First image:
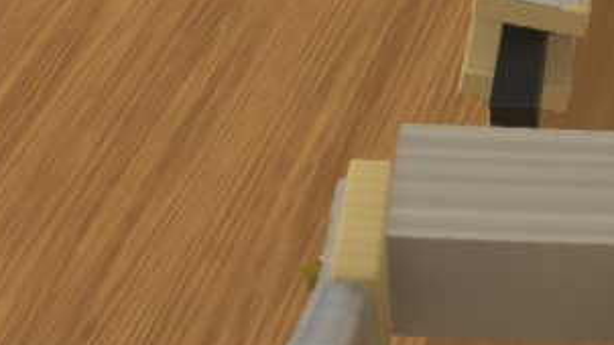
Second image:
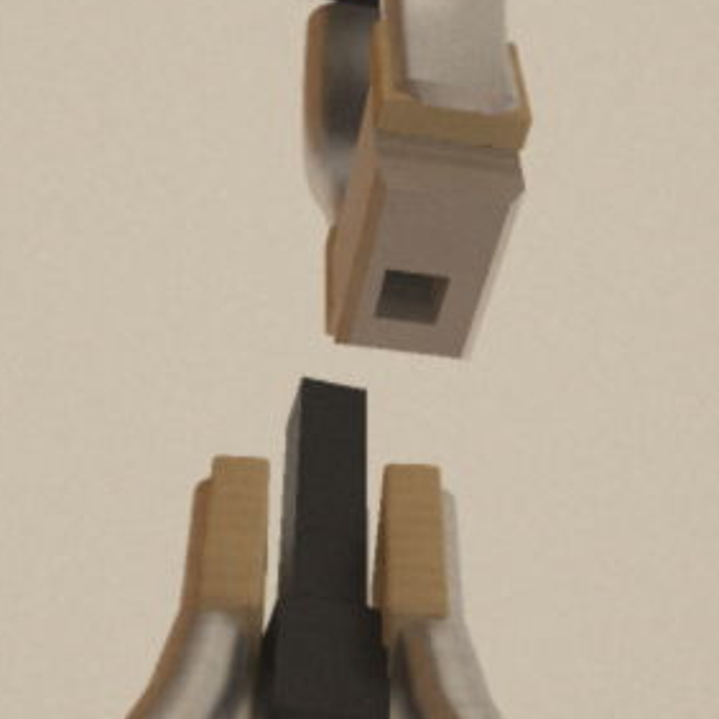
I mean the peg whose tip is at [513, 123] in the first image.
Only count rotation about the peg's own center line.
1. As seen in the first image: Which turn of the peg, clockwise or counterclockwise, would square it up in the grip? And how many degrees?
12° clockwise

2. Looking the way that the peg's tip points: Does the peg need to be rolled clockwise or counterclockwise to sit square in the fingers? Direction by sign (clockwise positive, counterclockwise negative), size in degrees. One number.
-12

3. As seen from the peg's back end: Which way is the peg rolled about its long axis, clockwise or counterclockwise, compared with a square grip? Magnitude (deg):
12° clockwise
